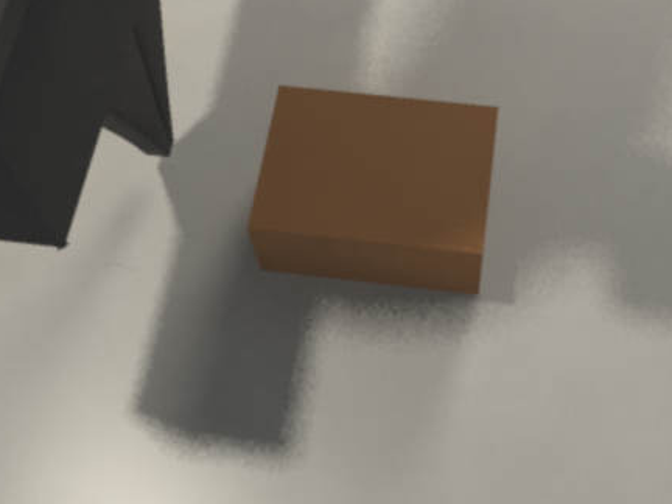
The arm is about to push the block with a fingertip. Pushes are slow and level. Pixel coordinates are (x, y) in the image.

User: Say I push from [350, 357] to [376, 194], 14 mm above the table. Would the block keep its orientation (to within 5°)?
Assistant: Yes

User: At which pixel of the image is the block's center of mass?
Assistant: [378, 189]
